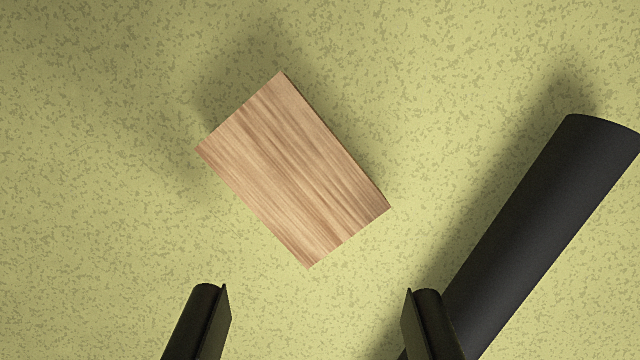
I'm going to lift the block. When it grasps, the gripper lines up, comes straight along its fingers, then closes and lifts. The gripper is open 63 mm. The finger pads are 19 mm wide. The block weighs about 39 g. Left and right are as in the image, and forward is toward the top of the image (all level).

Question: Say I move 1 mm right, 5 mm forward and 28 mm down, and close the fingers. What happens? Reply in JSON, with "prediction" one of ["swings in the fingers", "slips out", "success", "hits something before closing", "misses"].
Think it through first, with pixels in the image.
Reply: Open fingertips: (249, 250) and (389, 253)
Their height above the table: 13 mm
Way in: clear.
The fingers overlap it by 9 mm from their tips.
They meet a corner or a slope.
That's too steep for friction to hold.
Answer: {"prediction": "slips out"}

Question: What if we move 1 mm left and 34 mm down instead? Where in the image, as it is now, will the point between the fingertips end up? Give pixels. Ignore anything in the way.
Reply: (315, 256)

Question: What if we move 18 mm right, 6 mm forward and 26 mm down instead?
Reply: (357, 252)
